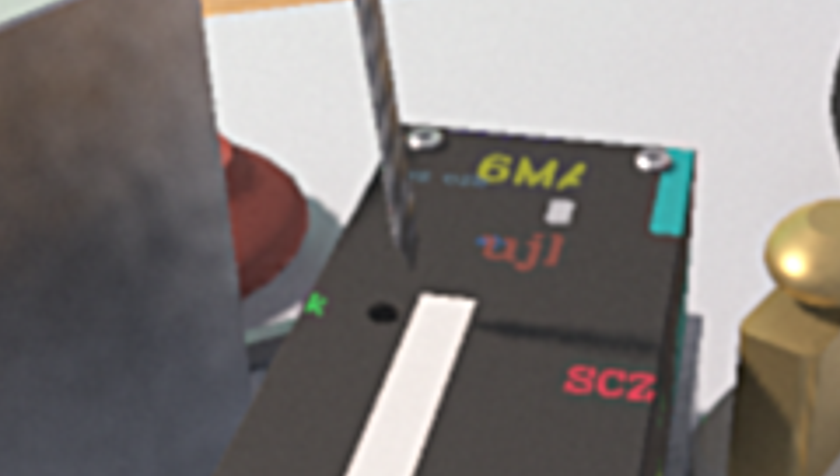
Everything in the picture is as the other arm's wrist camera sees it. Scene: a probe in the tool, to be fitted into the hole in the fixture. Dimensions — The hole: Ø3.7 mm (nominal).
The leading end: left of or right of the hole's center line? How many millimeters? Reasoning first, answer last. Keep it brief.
Leading end at (411, 270), hole at (385, 312)
Gap along the axis ≈ 7.0 mm
Pushed straight in, it lands at (415, 318)
Its miss has a component of 30.0 px right
Scale that way ≈ 8.63 px/mm
Offset = 30.0 / 8.63 = 3.5 mm
Final answer: 3.5 mm right
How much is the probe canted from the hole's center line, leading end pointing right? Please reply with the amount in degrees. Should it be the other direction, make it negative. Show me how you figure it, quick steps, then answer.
Leading end at (411, 270)
30 mm back along its center line: (373, 37)
If it were straight, that would be at (392, 36)
The difference has a component of 18.8 px left
At about 9.94 px/mm, that's 18.8 / 9.94 = 1.9 mm
Its rear end leans asin(1.9 / 30) = 4° that way, so its leading end points right
Final answer: 4
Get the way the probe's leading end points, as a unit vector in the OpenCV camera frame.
[0.06, 0.83, 0.55]
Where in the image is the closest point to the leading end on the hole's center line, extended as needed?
(380, 265)
